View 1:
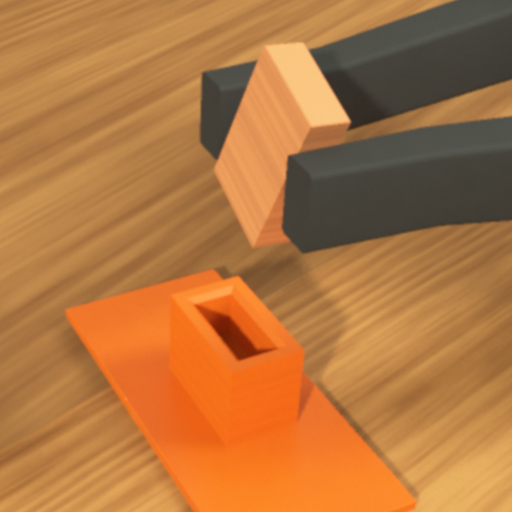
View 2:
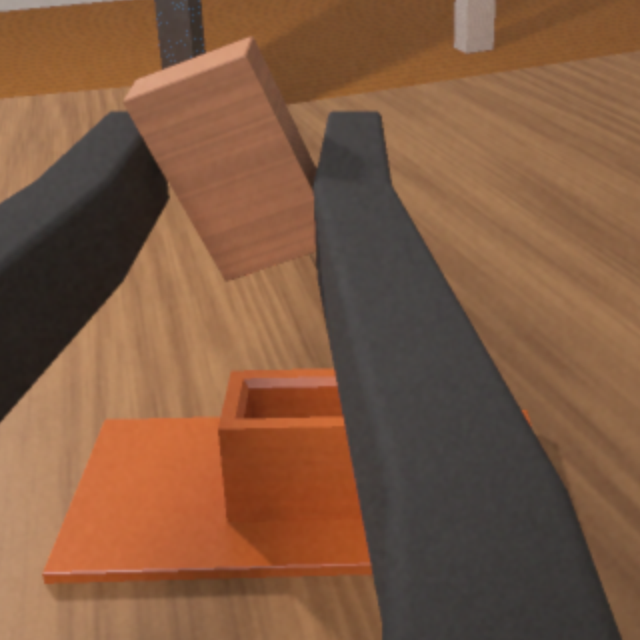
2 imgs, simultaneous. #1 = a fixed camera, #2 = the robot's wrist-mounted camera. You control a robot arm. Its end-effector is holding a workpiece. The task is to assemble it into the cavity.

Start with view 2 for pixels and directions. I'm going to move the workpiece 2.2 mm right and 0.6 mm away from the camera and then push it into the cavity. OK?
Not yet. Tilt the workpiece's rear end 21 deg right and 2 deg away from the camera, pivoting on its tip. Roll it 2 deg counterclockwise, as seen from its rear end. Then make that move, and push it straight in.
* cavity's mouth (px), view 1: (235, 321)
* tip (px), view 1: (250, 206)
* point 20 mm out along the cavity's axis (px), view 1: (239, 245)
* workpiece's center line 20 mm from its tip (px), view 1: (281, 139)
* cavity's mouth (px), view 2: (304, 396)
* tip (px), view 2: (284, 250)
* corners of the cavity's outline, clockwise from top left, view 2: (248, 382), (363, 380), (363, 411), (242, 414)
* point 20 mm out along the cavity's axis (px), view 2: (300, 301)
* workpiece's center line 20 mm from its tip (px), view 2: (231, 150)
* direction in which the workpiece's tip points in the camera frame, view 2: [0.36, 0.82, 0.45]
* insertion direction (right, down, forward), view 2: [0.00, 0.92, 0.40]
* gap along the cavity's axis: 30.5 mm
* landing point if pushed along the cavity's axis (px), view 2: (292, 399)
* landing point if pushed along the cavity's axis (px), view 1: (243, 326)
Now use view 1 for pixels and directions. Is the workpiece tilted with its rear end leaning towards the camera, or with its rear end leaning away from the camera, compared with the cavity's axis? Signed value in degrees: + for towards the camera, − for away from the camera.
16
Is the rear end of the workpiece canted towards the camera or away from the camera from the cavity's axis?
towards
